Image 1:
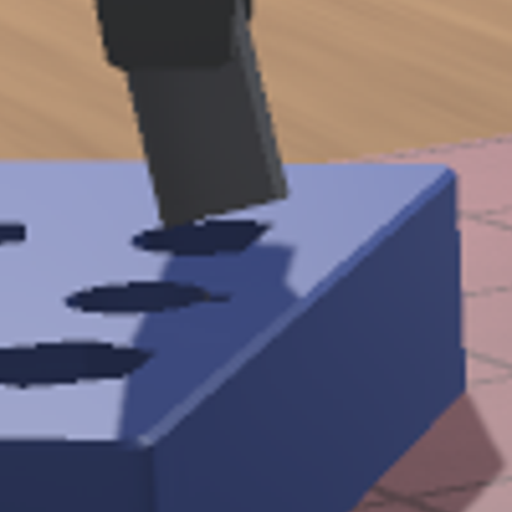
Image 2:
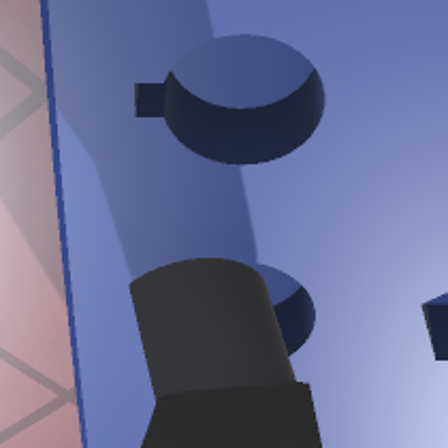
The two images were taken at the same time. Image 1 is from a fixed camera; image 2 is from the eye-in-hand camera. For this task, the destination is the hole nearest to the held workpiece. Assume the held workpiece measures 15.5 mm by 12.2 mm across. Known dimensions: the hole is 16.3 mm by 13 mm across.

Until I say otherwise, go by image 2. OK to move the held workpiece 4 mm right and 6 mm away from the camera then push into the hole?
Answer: No. Swing the held workpiece's rear end 13° left and 8° towards the camera, pivoting on its leading end. Twist it 10° clockwise, as seen from its rear end. Then make that move, and guide it straight in.
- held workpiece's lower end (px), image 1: x=239, y=210
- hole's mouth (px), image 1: x=211, y=237
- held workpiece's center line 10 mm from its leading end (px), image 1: x=215, y=110
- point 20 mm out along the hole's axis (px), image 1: x=201, y=38
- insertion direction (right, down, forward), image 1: [0.05, 0.98, 0.19]
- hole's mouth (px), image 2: x=233, y=318
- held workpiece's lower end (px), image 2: x=187, y=309
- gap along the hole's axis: 4 mm
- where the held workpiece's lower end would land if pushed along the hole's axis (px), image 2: x=188, y=279
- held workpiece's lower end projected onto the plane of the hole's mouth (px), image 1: x=241, y=250
